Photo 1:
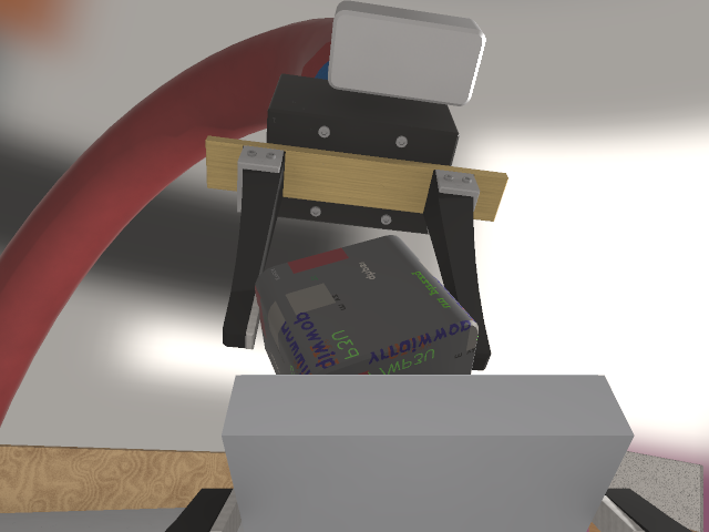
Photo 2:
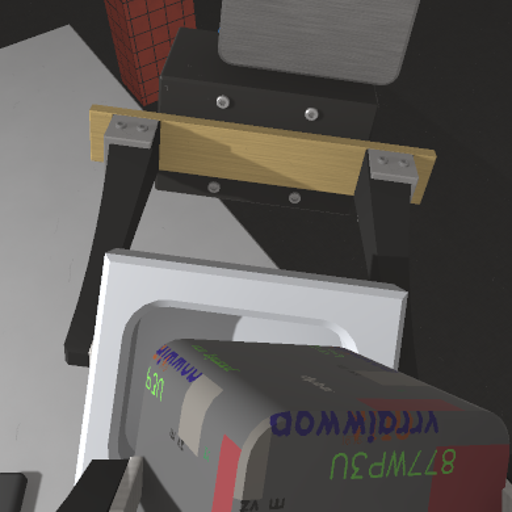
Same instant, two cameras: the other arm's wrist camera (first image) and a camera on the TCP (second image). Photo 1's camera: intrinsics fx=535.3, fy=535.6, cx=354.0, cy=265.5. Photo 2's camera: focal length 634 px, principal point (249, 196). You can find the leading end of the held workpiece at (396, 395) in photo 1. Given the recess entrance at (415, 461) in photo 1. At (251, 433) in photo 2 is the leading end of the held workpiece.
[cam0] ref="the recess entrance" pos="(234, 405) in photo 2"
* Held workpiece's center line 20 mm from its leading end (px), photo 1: (364, 345)
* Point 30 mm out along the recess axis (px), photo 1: (406, 368)
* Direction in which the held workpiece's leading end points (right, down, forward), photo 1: [0.41, 0.56, -0.72]
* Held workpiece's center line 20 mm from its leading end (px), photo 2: (298, 474)
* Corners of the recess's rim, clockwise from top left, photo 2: (134, 303), (355, 332), (332, 505), (111, 478)
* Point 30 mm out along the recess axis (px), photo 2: (233, 456)
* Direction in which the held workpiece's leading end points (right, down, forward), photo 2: [-0.43, -0.03, 0.90]
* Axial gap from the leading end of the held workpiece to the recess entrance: 19.2 mm
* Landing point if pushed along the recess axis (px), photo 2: (249, 403)
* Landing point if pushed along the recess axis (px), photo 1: (401, 459)
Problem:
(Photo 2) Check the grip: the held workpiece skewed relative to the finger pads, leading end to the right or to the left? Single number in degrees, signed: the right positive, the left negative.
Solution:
-24
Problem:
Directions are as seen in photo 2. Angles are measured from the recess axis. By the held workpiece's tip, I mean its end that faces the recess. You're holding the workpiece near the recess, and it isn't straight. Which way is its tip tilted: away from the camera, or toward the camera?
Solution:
toward
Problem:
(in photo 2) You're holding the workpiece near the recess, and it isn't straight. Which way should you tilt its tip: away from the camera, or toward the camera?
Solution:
away
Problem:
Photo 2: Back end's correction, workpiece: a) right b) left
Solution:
b
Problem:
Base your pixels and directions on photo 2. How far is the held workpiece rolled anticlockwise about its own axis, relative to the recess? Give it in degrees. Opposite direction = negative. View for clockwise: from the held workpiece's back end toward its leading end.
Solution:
-1
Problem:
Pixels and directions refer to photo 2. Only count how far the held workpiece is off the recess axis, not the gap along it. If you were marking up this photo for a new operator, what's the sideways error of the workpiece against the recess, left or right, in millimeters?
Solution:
Right, 3.6 mm
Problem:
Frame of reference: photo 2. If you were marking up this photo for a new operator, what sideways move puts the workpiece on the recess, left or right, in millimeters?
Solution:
Left, 3.6 mm
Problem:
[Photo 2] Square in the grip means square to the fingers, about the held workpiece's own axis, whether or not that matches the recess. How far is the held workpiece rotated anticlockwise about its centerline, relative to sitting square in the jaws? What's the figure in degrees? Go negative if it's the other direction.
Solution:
-9
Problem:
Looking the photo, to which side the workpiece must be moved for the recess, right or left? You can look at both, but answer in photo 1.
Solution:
Right
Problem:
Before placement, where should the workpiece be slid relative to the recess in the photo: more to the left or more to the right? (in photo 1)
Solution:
It should be slid more to the right.
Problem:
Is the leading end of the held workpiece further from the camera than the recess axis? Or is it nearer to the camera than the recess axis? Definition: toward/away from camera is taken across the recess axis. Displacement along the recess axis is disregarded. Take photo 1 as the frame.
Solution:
Nearer
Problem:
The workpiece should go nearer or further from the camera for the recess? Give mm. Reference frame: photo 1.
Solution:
Further, 1.3 mm.
